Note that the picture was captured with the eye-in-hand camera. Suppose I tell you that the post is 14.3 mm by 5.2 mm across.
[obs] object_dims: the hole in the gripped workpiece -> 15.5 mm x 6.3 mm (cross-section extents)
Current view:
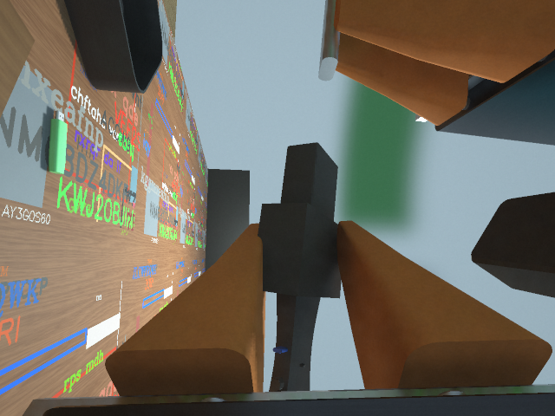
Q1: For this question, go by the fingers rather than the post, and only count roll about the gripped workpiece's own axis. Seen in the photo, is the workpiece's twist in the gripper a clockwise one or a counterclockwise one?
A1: It's a counterclockwise twist.
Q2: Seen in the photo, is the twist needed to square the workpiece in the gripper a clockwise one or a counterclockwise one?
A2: It's a clockwise twist.
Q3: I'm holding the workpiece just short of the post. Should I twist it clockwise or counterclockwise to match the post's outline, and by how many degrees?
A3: Clockwise, 29 degrees.
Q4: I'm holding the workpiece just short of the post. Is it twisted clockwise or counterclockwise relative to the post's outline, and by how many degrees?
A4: Counterclockwise, 29 degrees.
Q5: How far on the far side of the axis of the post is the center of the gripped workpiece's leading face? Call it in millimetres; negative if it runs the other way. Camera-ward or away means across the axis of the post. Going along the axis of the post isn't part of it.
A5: 4.1
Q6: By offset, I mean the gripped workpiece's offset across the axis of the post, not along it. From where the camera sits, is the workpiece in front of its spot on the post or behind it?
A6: behind
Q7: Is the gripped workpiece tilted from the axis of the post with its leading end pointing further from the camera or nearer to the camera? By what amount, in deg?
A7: Further, 9 degrees
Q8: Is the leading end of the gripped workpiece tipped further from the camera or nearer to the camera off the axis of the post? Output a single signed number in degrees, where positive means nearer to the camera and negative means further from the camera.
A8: -9
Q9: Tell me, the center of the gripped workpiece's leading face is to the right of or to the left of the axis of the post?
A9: Left
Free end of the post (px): (327, 69)
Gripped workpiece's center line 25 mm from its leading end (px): (306, 227)
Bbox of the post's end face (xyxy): [318, 57, 337, 80]
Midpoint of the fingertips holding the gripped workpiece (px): (301, 238)
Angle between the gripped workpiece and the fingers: 47 degrees
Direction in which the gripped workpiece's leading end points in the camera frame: [0.12, -0.96, 0.24]
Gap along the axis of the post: 29.5 mm
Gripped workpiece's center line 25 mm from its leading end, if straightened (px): (307, 228)
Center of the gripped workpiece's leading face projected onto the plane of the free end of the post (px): (321, 76)
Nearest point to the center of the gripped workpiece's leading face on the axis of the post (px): (320, 153)
